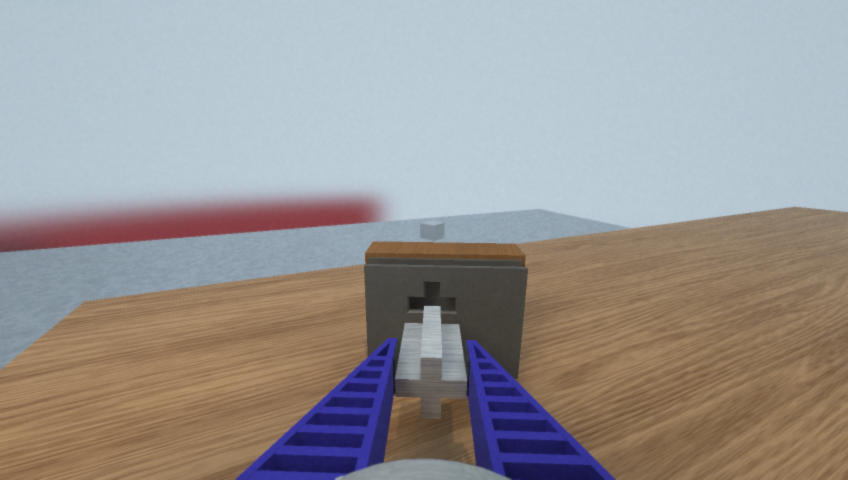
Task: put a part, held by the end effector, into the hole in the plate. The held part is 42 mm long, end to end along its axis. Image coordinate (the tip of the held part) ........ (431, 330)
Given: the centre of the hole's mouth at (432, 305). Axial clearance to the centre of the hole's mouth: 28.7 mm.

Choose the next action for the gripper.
It's lined up and straight, so guide it straight in.
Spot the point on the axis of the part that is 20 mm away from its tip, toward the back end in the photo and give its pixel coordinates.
(431, 354)
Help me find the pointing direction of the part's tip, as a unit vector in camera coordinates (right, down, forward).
[0.03, -0.26, 0.97]
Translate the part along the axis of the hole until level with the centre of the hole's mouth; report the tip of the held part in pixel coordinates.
(432, 305)
